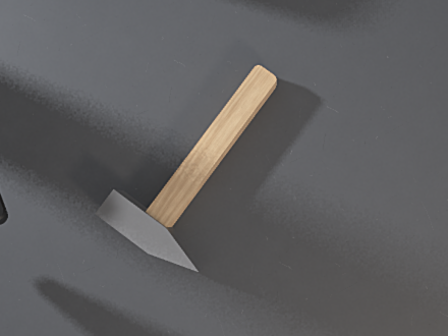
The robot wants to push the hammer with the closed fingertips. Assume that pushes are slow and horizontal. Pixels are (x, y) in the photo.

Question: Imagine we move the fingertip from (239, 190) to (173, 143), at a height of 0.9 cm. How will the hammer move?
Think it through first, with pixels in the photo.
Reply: In the photo, it goes mostly left.
The center of mass is at (152, 220).
The push's line passes above the center of mass.
Pushing left, above the center of mass, turns it counterclockwise.
Answer: It slides, and turns counterclockwise by about 35° (seen from above).
